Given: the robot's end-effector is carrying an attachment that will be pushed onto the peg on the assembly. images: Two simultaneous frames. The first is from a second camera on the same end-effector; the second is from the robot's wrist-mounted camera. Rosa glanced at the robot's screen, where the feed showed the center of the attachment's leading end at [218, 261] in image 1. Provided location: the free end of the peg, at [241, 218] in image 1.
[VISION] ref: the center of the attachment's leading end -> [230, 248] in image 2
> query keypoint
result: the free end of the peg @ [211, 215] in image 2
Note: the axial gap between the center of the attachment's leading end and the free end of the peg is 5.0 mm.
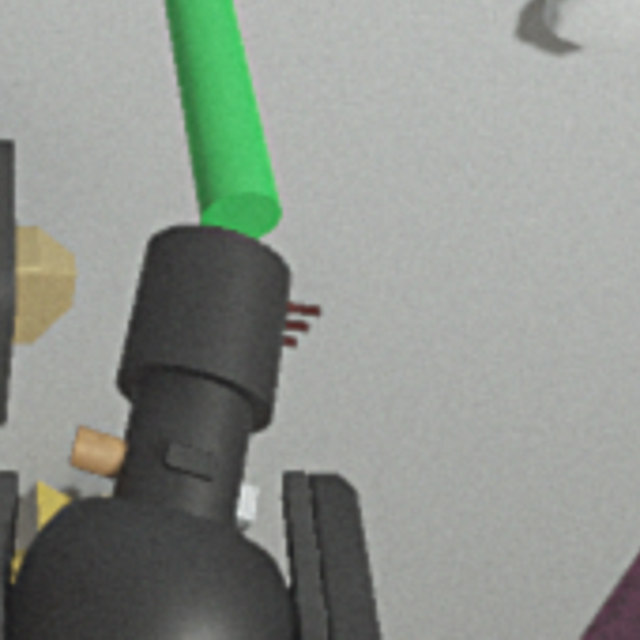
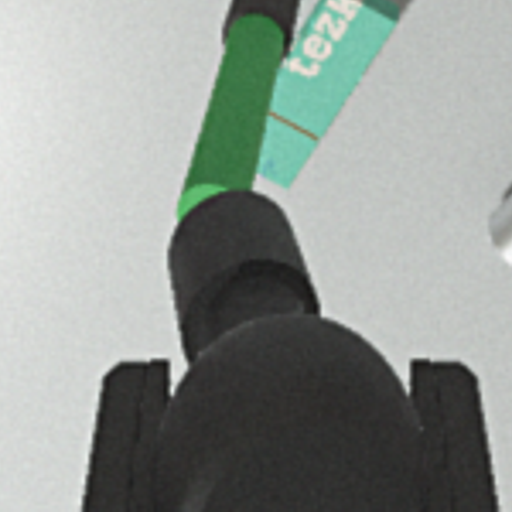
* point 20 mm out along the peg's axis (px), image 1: [277, 398]
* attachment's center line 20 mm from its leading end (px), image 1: [182, 462]
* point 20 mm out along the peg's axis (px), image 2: [178, 343]
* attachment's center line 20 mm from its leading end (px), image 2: [261, 362]
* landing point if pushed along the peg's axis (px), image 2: [237, 219]
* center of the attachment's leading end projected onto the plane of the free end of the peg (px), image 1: [211, 219]
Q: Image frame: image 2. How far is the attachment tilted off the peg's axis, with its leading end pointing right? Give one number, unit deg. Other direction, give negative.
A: -17
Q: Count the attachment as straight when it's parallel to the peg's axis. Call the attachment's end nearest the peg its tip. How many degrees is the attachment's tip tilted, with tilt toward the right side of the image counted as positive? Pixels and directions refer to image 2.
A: -17°
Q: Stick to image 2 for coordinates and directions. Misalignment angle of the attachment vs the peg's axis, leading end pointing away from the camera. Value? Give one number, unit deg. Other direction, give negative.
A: +12
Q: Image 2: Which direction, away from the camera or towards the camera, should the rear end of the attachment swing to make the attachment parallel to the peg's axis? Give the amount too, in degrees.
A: 12° away
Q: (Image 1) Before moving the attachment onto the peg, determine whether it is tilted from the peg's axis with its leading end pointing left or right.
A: right
